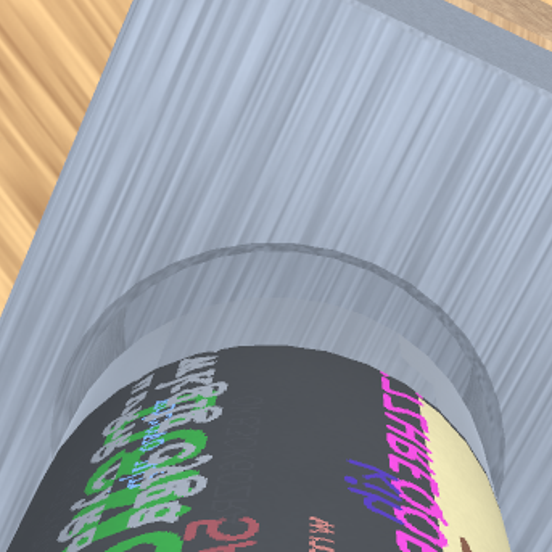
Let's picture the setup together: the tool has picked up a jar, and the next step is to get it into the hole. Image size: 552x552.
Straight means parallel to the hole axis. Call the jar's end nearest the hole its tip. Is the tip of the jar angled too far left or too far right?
Too far left

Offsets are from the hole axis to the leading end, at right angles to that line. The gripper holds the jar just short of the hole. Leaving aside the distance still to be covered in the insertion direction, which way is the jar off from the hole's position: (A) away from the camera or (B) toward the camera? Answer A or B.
A

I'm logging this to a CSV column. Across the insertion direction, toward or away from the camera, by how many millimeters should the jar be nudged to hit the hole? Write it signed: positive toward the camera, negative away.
2.6

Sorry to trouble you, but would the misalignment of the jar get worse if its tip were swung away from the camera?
Yes
